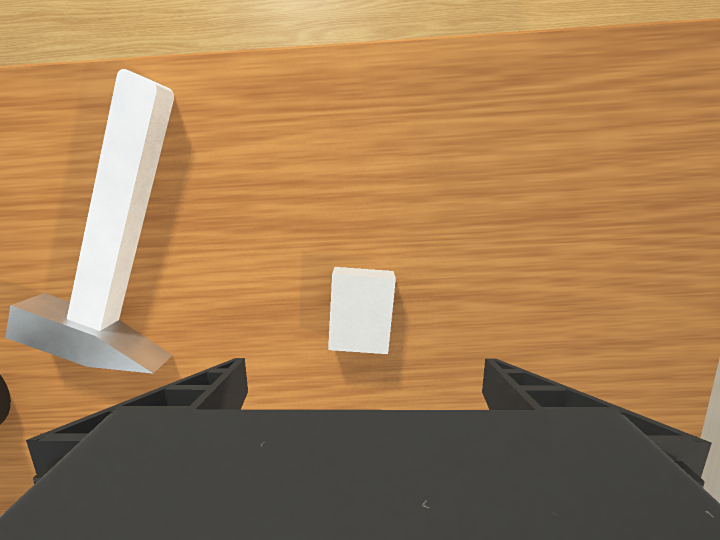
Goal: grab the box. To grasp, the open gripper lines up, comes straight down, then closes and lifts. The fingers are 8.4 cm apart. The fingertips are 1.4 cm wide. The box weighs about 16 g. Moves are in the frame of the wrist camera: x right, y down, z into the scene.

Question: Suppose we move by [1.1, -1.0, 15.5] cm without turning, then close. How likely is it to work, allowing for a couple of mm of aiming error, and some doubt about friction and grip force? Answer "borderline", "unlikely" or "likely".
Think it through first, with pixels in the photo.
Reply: Open fingertips: [323, 304] and [428, 304]
Their height above the table: 0.7 cm
Way in: clear.
The fingers overlap it by 1.4 cm from their tips.
Width at the pads: 4.6 cm
Once gripped, the pads press on it head-on.
Weight: about 16 g
Center of mass: [361, 310], 0.4 cm horizontally from the middle of where it's gripped
The pads can hold that.
Answer: likely

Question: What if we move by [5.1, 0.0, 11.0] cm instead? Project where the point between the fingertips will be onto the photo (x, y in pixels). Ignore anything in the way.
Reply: [438, 325]

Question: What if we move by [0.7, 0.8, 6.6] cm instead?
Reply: [375, 353]

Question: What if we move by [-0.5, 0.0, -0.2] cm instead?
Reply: [350, 376]

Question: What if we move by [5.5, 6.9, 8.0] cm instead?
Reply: [456, 452]

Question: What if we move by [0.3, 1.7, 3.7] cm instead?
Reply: [369, 386]

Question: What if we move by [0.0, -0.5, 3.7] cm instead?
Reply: [363, 340]

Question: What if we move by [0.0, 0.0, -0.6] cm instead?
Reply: [364, 381]

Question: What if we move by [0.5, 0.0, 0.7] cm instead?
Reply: [377, 369]
